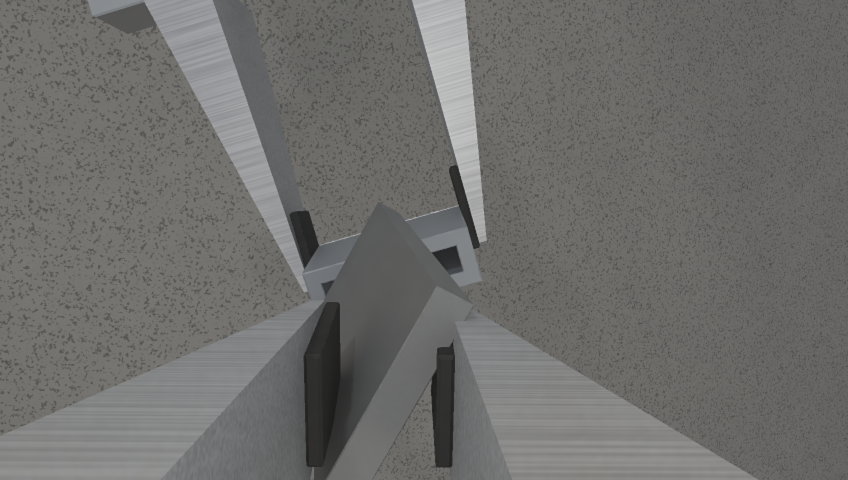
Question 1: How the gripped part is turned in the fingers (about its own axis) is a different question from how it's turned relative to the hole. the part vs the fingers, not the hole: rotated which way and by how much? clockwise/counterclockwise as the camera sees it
clockwise, 29°
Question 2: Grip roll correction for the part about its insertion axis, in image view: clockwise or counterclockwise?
counterclockwise
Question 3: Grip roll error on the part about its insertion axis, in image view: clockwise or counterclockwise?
clockwise
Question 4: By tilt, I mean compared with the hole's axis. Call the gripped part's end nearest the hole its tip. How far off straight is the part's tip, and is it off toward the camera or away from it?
2°, away from the camera
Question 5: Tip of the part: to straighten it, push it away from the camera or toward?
Toward
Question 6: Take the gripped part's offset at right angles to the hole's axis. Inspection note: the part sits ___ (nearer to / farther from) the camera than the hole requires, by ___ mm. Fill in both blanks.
Nearer to, 1 mm
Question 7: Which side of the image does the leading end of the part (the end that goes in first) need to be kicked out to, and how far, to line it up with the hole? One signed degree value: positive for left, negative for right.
-8°
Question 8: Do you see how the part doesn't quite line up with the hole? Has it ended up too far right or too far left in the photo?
It's ended up too far left.
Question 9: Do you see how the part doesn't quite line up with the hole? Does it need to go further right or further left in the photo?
It needs to go further right.
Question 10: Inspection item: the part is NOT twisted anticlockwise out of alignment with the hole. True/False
False
